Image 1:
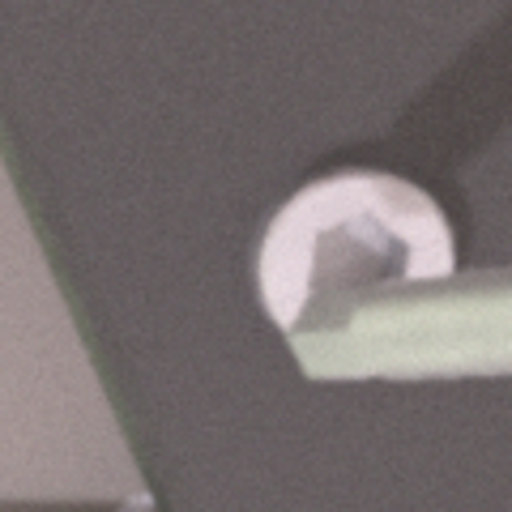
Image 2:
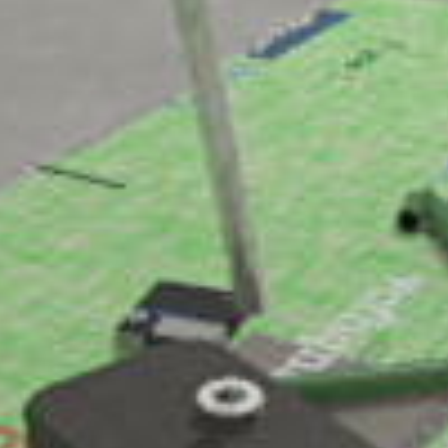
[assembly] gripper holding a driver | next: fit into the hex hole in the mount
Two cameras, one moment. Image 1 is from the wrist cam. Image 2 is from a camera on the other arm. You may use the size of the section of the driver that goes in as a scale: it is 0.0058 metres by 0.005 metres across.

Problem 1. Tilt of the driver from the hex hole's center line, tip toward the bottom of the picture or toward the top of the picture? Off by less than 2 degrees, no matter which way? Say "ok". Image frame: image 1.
Down
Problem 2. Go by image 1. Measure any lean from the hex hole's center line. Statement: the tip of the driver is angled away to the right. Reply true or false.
false
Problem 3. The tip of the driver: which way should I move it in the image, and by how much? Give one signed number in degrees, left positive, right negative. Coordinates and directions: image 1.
-11.4°
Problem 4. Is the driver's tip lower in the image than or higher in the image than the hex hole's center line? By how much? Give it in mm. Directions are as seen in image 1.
2.0 mm lower
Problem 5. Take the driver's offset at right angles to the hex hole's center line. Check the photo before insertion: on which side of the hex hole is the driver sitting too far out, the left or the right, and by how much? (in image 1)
The left, 5.0 mm
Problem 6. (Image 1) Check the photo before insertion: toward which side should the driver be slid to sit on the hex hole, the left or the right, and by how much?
The right, 5.0 mm
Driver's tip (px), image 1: (330, 335)
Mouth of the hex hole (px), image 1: (361, 266)
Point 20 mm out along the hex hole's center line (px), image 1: (432, 304)
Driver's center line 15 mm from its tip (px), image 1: (436, 326)
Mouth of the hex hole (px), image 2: (229, 395)
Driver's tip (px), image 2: (252, 309)
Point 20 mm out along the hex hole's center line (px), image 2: (228, 297)
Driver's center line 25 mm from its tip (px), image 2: (230, 197)
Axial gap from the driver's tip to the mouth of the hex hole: 15.8 mm
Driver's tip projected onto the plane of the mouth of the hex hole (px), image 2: (252, 385)
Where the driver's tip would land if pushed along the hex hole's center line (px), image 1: (280, 303)
